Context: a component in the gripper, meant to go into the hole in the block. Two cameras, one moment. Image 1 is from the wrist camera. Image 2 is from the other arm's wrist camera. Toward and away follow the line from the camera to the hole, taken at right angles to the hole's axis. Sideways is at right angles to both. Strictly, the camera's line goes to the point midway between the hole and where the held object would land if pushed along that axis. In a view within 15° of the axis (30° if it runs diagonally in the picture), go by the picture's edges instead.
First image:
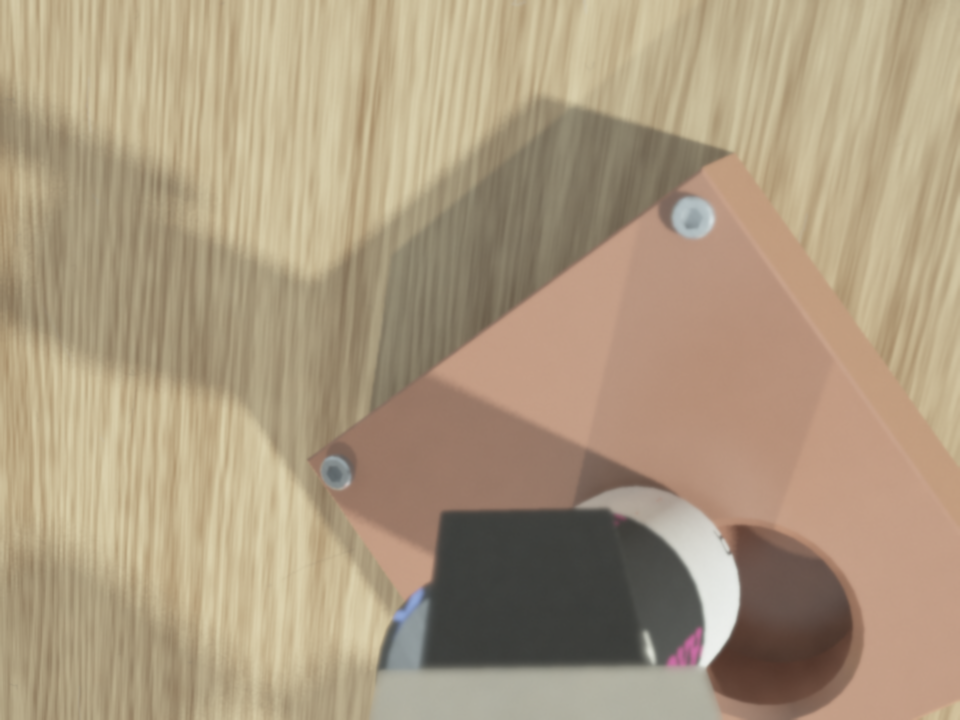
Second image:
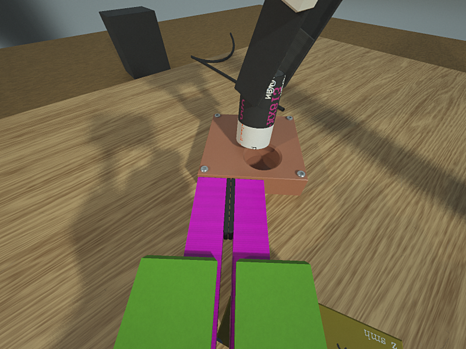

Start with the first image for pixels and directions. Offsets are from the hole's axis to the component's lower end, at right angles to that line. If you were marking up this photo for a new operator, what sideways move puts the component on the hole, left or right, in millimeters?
Right, 18 mm

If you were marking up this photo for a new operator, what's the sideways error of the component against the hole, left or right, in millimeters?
Left, 18 mm

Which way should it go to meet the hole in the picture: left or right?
Right

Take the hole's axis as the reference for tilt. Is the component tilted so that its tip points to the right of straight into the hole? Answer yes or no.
yes

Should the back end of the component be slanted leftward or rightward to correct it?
It should be slanted rightward.

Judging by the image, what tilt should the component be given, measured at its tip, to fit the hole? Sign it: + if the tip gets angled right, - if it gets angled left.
-6°

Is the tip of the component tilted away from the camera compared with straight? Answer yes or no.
yes
